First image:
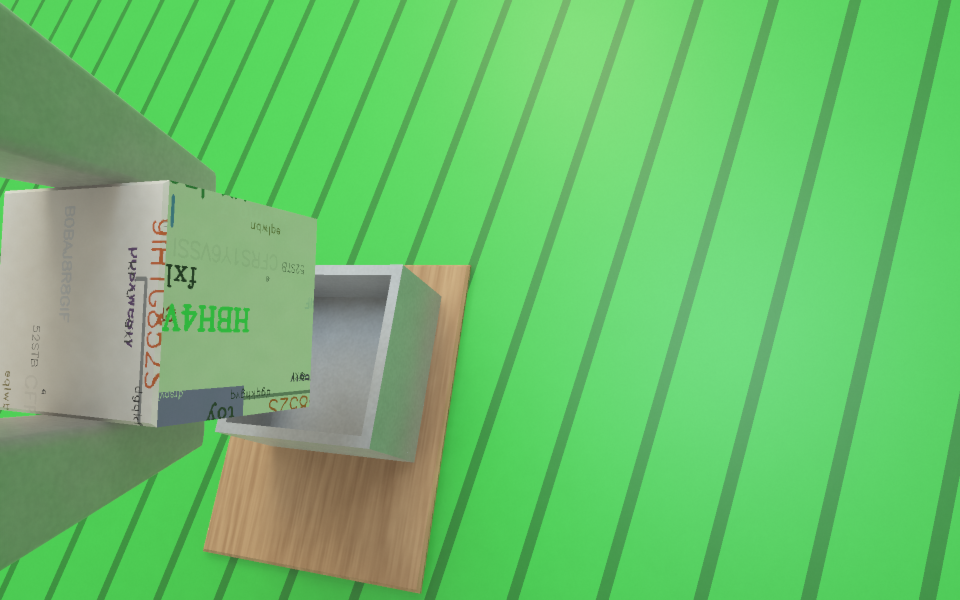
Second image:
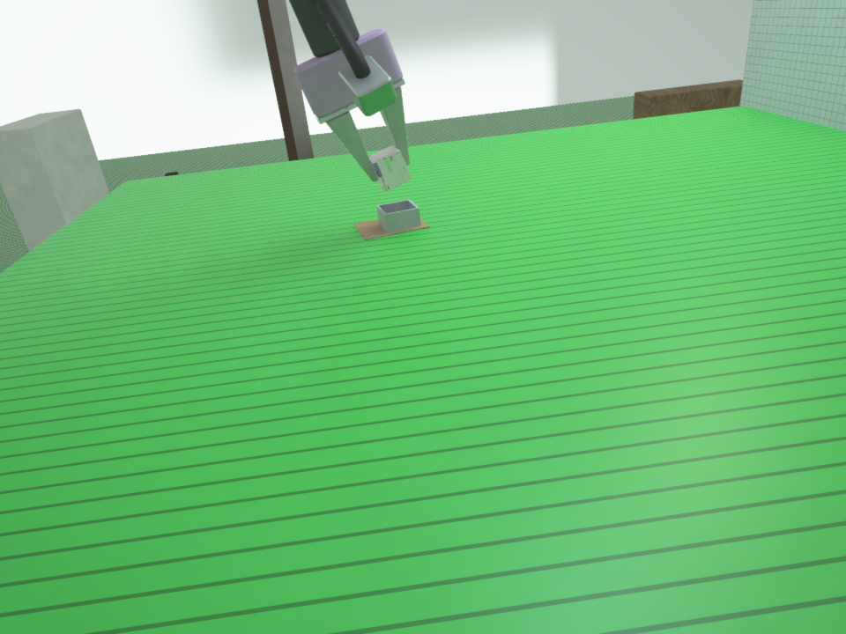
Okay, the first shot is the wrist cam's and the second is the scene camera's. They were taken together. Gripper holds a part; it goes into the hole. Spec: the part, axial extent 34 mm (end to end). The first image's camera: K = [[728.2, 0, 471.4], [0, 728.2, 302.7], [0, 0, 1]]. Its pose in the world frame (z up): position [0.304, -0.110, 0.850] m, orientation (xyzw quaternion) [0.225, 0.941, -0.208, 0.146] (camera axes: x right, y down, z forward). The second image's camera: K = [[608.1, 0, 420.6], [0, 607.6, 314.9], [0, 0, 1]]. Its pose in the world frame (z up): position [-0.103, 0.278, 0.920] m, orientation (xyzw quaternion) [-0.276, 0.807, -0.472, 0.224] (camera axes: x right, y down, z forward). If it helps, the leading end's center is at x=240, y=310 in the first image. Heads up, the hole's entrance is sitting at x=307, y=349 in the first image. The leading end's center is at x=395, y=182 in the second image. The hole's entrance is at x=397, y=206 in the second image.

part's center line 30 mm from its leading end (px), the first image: x=96, y=302
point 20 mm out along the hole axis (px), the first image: x=249, y=321
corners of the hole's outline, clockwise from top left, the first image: x=261, y=274, x=391, y=274, x=361, y=436, x=225, y=422
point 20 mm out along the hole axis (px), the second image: x=395, y=189
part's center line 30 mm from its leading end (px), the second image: x=384, y=157
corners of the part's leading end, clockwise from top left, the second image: x=379, y=185, x=403, y=173, x=411, y=179, x=385, y=192
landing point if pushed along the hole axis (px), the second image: x=398, y=208
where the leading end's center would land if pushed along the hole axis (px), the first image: x=327, y=353
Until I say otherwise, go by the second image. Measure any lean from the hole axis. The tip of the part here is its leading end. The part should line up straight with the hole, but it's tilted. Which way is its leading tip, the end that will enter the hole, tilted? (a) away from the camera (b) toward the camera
a
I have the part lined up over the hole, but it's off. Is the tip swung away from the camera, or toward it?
Away from the camera.
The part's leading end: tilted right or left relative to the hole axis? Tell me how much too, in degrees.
right, 15.7 degrees
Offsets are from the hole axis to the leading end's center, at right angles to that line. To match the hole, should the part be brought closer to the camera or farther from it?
Farther
